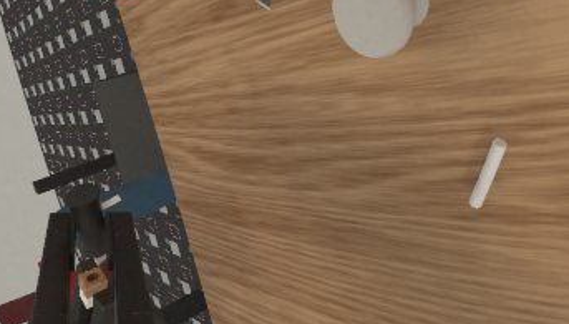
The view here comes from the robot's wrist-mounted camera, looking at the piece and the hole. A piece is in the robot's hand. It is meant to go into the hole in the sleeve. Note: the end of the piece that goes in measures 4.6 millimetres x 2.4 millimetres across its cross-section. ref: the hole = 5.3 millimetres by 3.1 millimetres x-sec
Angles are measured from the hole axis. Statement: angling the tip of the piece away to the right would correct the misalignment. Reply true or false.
false
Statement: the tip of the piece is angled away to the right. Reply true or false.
true
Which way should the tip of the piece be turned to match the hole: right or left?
Left
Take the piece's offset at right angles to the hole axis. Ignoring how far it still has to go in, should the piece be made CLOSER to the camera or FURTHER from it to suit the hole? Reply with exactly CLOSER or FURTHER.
CLOSER
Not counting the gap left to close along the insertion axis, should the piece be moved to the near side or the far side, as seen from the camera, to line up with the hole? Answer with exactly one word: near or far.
near
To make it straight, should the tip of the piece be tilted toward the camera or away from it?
The tip should be tilted 3° toward the camera.
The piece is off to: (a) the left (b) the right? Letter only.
b
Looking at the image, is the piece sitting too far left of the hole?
No
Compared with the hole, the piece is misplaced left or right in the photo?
Right
